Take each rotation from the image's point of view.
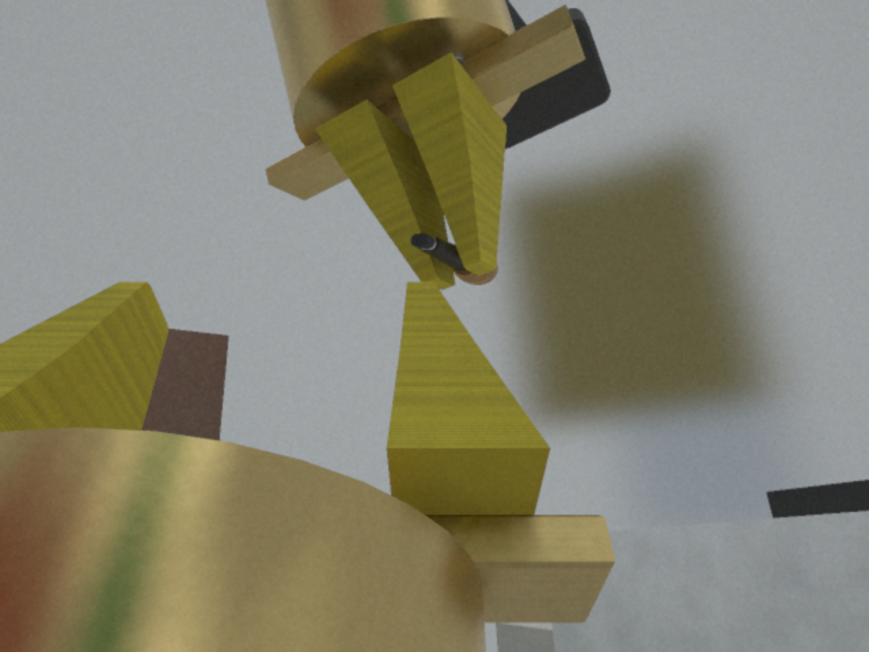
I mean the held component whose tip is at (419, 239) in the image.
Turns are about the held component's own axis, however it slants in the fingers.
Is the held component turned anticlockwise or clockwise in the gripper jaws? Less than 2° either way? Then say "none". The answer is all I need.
clockwise
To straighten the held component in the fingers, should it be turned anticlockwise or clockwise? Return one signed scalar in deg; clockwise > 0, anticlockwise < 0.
-17.7
